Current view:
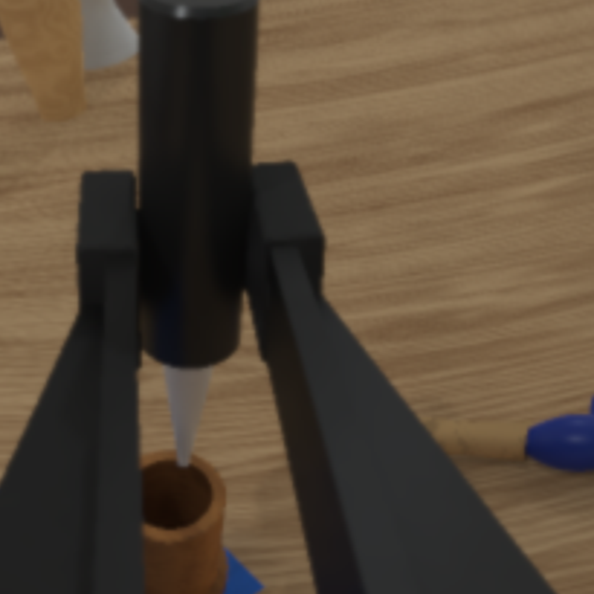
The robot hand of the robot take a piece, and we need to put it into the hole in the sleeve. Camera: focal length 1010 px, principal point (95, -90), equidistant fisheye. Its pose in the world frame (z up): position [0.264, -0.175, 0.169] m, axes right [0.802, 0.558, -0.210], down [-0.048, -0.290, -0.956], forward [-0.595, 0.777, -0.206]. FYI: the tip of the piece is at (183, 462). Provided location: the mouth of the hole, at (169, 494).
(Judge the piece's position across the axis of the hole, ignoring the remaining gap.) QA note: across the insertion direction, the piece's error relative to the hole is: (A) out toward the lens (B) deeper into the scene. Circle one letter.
B

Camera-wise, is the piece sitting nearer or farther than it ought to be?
farther

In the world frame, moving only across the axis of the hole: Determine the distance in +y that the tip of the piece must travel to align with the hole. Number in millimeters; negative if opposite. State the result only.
-5.3

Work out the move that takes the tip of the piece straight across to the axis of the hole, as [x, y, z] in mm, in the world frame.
[0.3, -5.3, -0.7]

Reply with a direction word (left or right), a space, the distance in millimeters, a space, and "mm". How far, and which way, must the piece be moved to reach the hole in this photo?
left 2.2 mm

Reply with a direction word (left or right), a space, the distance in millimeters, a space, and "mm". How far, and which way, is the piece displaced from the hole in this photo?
right 2.2 mm

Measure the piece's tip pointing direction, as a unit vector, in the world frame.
[-0.19, -0.06, -0.98]

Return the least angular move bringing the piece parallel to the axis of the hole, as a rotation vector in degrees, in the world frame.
[9, 5, -2]

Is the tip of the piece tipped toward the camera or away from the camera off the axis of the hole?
toward

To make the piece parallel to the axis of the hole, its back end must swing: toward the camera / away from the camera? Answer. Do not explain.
toward

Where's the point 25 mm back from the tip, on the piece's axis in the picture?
(188, 359)

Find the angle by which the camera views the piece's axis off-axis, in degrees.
43

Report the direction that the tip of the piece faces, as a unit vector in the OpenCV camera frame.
[0.02, 0.96, 0.27]

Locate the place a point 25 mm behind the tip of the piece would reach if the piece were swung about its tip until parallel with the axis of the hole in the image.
(187, 380)

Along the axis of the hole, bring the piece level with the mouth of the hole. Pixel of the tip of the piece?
(183, 471)
